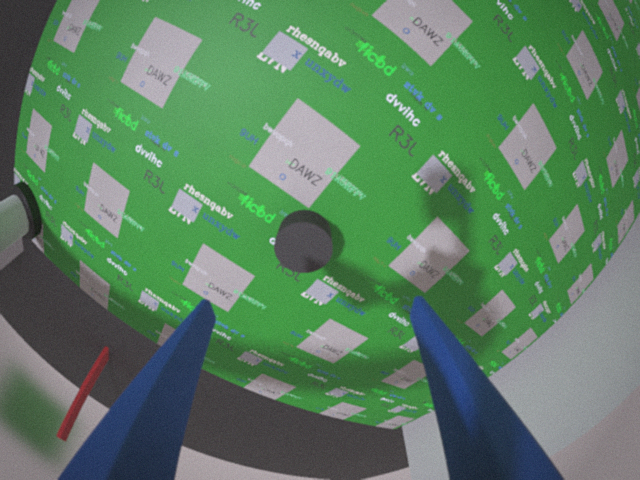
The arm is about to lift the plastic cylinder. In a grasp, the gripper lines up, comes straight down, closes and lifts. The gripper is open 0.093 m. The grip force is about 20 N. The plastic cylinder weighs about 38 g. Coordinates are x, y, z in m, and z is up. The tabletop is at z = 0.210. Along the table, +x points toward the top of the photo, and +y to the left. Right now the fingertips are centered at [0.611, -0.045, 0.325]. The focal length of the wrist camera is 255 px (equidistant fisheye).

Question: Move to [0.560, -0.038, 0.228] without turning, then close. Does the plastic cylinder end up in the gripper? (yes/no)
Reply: no
